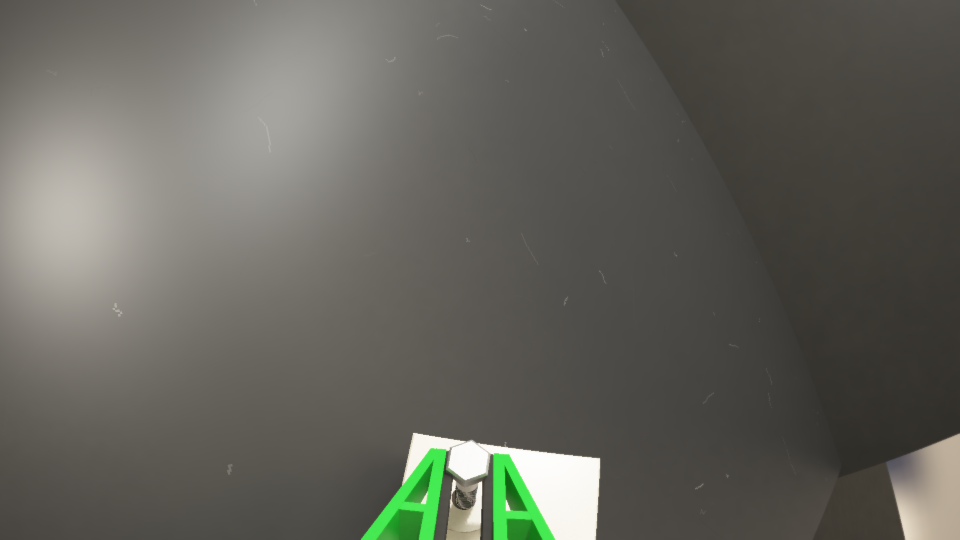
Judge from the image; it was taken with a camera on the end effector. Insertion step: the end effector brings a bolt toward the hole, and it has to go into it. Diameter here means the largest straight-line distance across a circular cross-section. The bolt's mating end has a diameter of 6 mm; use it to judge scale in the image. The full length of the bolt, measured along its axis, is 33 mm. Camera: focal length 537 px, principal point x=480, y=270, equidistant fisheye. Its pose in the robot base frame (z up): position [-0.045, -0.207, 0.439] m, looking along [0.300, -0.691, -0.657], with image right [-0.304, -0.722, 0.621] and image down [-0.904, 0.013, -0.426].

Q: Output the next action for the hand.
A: Move the bolt 0.0007 m up in the image. Then slide it straight in.
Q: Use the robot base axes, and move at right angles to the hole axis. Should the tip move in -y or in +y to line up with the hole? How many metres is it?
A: 0.0001 m +y
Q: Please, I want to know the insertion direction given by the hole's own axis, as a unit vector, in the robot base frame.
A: [-0.32, -0.49, -0.81]
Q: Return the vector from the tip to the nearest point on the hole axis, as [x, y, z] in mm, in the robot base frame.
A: [0.7, 0.1, -0.3]
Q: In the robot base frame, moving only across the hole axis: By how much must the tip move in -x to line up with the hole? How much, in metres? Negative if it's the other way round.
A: -0.0007
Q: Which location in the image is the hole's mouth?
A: x=464, y=497
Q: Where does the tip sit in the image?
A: x=465, y=499
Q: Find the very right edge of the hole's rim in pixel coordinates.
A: x=476, y=498
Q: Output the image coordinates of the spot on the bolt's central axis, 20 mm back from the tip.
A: x=467, y=477
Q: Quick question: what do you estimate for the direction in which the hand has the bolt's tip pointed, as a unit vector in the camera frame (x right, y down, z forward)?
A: [-0.04, 0.64, 0.77]
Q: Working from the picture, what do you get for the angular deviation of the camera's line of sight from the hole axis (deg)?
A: 15
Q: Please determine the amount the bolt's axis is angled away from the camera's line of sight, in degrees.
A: 15
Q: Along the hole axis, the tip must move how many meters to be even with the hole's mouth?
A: Can't tell exactly from nearly end-on: roughly 0.0000 to 0.0110 m. A side view would settle it.
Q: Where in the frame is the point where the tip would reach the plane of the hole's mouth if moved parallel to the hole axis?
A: x=465, y=500
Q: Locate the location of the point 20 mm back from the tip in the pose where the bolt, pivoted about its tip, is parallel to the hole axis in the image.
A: x=467, y=478
